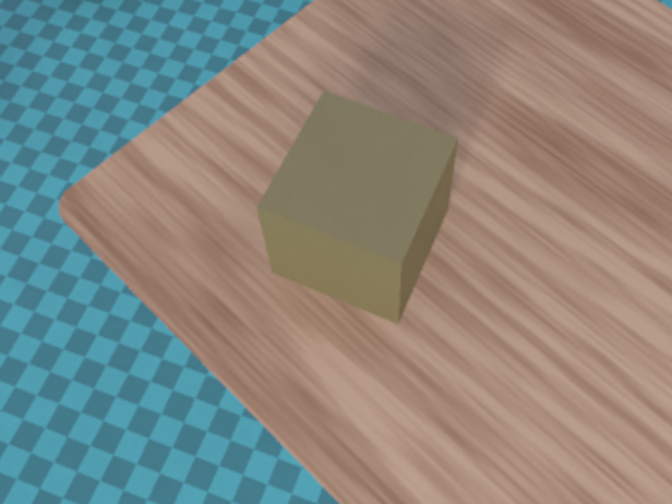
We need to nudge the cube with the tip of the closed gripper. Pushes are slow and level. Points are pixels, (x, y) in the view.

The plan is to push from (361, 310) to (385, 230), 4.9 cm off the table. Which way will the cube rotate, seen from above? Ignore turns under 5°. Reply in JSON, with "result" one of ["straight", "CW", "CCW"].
{"result": "CCW"}

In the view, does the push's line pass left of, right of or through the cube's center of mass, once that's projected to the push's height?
Right of it

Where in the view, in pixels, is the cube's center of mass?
(361, 208)

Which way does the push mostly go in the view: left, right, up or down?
up
